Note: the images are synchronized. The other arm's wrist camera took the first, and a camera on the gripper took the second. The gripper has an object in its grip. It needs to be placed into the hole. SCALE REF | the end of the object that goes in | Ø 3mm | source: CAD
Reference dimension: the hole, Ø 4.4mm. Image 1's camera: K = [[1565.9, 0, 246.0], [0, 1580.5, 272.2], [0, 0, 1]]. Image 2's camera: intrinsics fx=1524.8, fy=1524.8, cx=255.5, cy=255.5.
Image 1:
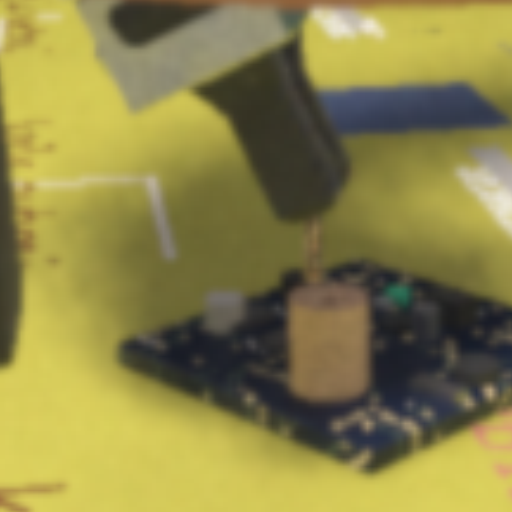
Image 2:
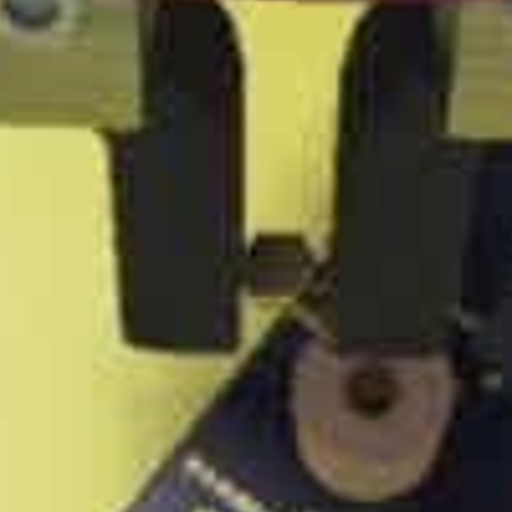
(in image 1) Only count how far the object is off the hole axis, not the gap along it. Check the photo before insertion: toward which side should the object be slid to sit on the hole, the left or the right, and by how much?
The right, 2.2 mm
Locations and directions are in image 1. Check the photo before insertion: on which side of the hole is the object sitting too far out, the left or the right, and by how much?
The left, 2.2 mm
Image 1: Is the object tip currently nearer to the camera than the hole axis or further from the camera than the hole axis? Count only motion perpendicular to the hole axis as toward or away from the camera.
Nearer
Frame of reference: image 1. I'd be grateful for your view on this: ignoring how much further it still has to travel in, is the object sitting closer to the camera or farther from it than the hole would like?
closer
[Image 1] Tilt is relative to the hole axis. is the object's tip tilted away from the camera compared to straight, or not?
yes
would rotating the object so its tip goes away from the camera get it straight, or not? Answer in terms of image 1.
no
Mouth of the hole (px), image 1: [328, 296]
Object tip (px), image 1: [314, 278]
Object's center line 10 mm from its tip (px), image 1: [313, 223]
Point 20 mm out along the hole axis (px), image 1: [328, 172]
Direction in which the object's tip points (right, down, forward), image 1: [0.03, 0.83, 0.55]
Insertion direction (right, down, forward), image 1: [0.02, 0.94, 0.34]
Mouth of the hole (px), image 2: [373, 386]
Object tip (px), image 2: [352, 348]
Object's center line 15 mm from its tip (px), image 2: [302, 294]
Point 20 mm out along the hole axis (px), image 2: [382, 308]
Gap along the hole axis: 3.5 mm
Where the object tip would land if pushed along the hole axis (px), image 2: [352, 360]
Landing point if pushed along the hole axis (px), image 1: [314, 299]
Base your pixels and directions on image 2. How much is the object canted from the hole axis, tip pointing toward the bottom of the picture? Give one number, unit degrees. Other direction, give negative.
-1
